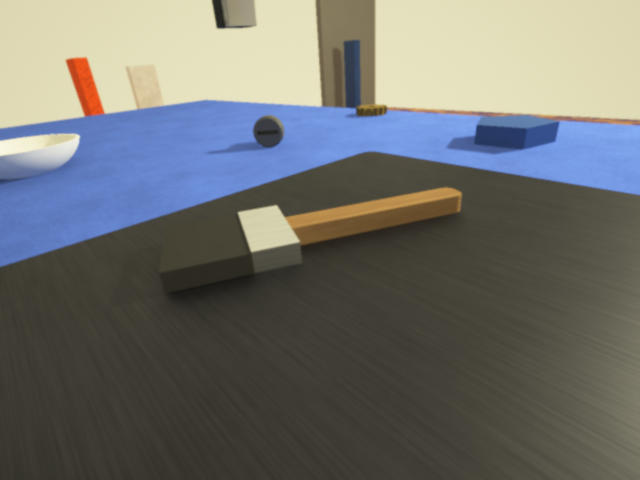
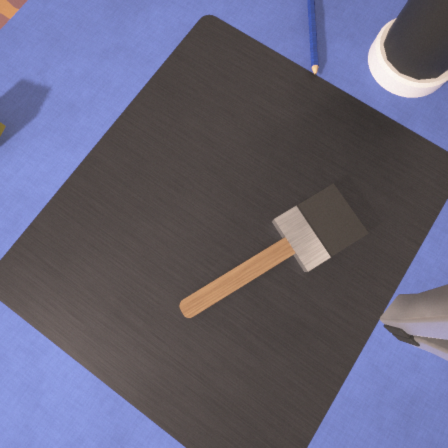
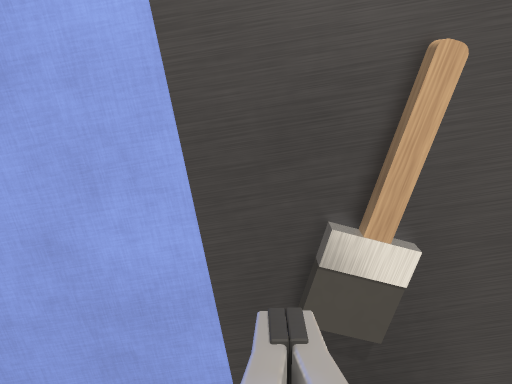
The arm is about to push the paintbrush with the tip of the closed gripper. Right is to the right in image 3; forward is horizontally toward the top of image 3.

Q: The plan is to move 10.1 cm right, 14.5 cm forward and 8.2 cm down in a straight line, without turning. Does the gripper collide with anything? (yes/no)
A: no
